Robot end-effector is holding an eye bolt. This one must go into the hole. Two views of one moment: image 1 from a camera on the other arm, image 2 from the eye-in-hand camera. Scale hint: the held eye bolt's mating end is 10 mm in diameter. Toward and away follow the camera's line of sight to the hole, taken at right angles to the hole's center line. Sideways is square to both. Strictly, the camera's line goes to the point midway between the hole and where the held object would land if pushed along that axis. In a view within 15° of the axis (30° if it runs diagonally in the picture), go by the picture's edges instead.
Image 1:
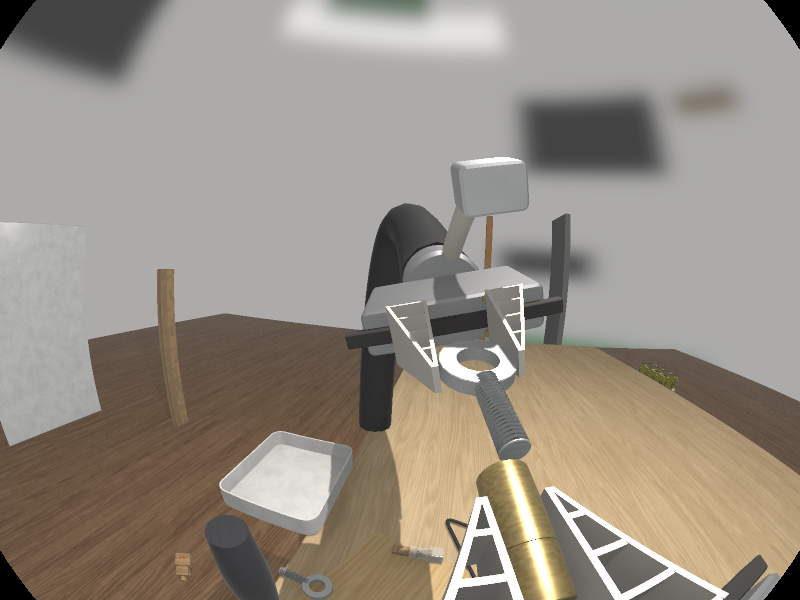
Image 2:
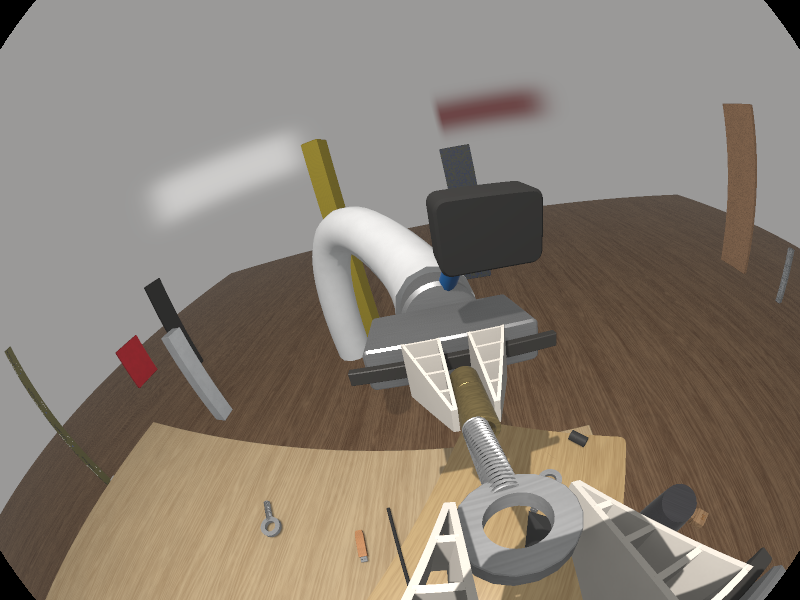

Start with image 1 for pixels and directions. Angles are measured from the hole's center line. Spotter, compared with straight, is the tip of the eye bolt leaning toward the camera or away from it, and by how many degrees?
Away from the camera, 5°
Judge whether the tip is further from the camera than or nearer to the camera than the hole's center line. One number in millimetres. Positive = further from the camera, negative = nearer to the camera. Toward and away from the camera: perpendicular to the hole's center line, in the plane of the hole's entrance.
-4.3
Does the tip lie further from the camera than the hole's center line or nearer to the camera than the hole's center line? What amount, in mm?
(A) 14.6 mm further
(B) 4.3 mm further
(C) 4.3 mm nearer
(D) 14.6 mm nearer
C
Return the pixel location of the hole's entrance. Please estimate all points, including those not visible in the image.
x=502, y=476
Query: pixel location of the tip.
x=515, y=451
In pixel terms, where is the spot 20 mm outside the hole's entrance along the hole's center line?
x=487, y=431
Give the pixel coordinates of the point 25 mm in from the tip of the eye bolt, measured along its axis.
x=491, y=396
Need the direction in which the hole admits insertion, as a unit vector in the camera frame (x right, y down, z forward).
[-0.02, 0.28, -0.96]
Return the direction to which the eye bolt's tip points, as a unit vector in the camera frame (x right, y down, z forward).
[0.03, 0.35, -0.94]
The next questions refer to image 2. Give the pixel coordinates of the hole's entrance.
x=482, y=432
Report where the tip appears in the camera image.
x=475, y=427
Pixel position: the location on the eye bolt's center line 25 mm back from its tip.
x=495, y=474
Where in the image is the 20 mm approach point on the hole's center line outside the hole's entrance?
x=495, y=469
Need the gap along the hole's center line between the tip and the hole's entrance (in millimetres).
3.3 mm
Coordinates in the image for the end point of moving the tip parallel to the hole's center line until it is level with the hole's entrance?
x=473, y=421
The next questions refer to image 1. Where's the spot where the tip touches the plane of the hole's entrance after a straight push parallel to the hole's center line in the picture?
x=518, y=460
